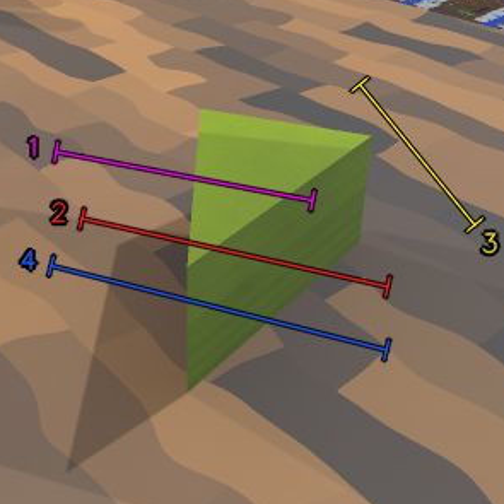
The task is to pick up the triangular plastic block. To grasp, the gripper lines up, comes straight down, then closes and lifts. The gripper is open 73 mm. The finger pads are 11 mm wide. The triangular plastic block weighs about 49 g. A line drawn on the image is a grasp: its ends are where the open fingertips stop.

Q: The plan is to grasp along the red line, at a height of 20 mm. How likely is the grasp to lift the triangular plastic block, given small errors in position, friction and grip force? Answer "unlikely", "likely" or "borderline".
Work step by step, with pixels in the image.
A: Open fingertips: [82, 218] and [387, 286]
Way in: clear.
The fingers overlap it by 13 mm from their tips.
Width at the pads: 20 mm
Once gripped, the pads press on it about 20° from head-on.
Weight: about 49 g
Center of mass: [254, 217], 21 mm horizontally from the middle of where it's gripped
The pads can hold that.
Answer: likely
